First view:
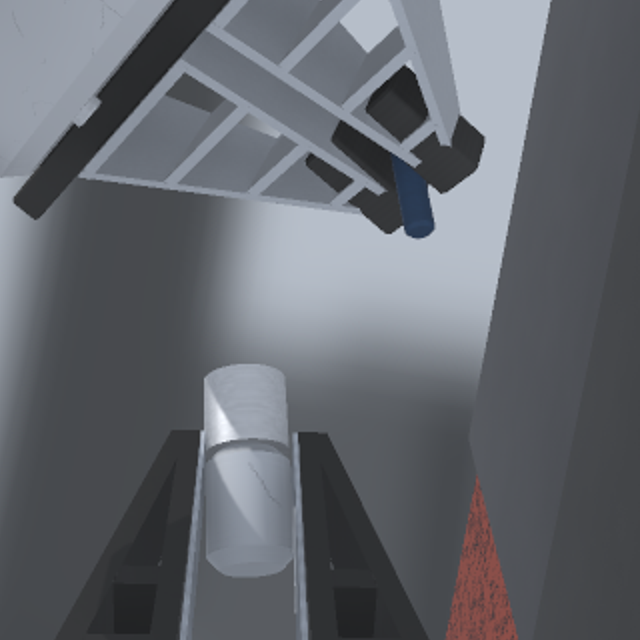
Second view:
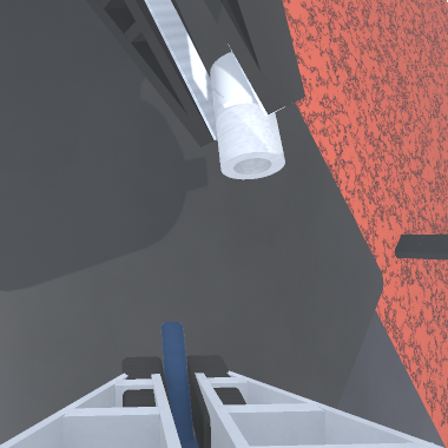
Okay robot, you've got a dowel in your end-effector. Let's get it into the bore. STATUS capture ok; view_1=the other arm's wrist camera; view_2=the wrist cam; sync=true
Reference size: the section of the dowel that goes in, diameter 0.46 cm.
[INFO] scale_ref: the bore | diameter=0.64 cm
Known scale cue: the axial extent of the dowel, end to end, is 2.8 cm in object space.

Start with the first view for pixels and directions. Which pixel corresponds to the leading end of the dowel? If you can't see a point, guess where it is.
(420, 232)

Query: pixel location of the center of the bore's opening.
(244, 380)

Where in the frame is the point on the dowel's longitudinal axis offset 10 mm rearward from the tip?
(410, 178)

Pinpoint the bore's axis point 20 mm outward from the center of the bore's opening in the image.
(239, 248)

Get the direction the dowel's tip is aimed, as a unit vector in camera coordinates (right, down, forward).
[0.08, 0.81, -0.58]

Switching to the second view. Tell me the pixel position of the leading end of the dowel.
(171, 322)

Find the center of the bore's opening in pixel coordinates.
(252, 166)

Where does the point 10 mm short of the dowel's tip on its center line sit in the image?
(176, 378)

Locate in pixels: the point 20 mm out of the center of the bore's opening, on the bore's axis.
(271, 284)

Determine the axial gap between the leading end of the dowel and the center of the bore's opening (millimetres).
24.0

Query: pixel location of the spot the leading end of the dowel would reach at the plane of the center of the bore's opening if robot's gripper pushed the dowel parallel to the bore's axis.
(167, 212)

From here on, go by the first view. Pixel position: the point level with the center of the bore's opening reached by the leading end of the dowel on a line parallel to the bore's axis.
(443, 383)

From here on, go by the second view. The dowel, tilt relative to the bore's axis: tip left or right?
Left

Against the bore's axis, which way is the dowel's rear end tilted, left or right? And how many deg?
3° right

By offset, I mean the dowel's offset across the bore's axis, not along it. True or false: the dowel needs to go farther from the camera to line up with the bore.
False

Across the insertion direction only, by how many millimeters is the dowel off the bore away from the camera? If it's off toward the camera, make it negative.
+21.2 mm

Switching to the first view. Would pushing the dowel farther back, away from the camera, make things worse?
Yes
